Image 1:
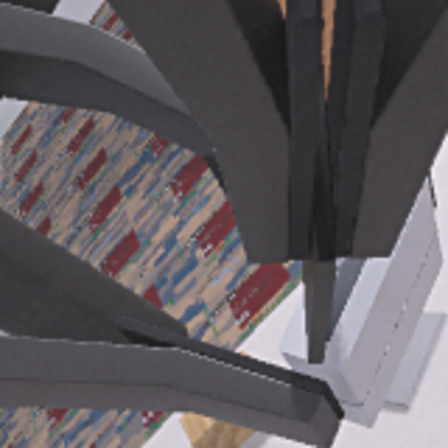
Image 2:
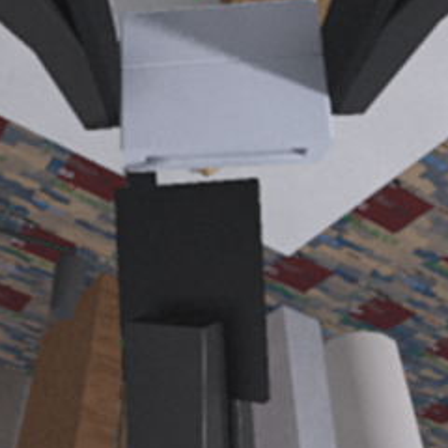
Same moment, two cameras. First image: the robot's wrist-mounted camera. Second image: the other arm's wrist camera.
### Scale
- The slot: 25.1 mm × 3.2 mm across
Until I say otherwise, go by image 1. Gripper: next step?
Swing the held memory card's rear end 12° to the left and 11° away from the viewer, pivoting on its leading end. Roll it 26° clockwise, as seen from its rear end. Shift the held memory card 6 mm to the right and 3 mm away from the viewer. Then push it straight in.
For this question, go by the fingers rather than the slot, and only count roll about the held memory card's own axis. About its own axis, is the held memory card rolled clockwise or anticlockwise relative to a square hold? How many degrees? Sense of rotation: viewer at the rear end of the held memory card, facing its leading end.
0°
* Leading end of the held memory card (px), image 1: (310, 280)
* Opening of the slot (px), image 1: (353, 261)
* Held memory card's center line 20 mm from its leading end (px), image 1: (315, 210)
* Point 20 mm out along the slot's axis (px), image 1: (323, 179)
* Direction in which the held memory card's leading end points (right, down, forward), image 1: [0.12, 0.31, 0.94]
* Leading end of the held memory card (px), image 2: (181, 183)
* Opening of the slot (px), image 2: (223, 156)
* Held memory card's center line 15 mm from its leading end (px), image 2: (186, 280)
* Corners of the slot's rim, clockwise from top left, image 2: (143, 157), (306, 148), (302, 156), (145, 164)
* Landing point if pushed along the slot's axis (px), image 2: (180, 153)
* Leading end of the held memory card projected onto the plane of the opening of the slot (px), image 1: (318, 297)
